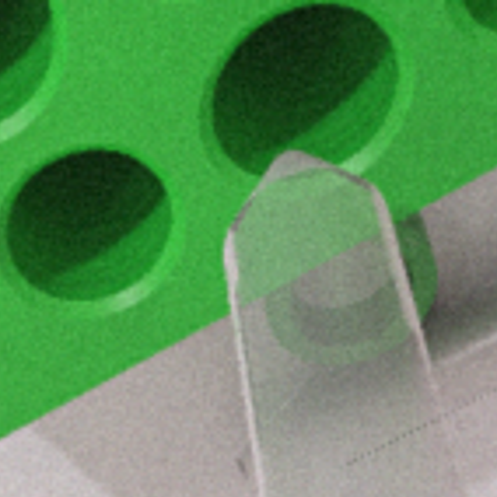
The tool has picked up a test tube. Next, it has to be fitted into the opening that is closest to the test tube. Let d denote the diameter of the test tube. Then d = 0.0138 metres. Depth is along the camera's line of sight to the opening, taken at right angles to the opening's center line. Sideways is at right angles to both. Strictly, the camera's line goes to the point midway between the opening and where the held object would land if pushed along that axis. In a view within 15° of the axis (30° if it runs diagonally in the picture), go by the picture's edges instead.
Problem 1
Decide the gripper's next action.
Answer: Shift the test tube 2 mm right. Then push it straight in.
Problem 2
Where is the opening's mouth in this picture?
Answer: [304, 102]
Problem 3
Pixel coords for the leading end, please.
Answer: [290, 168]
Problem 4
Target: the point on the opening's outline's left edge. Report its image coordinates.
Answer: [214, 136]
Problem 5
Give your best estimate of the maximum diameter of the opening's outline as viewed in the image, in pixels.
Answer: 203
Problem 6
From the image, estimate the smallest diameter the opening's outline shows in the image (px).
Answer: 161
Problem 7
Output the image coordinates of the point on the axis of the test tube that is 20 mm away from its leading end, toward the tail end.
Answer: [316, 294]
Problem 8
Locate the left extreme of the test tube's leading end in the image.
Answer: [270, 175]
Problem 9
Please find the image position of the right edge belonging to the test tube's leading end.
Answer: [309, 161]
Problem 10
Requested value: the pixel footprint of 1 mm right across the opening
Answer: 11.5
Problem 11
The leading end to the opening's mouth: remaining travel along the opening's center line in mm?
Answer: 11 mm
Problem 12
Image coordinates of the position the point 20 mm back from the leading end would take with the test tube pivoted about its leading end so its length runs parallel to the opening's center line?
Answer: [314, 293]
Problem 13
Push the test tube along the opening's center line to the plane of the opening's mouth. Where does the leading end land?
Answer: [278, 109]
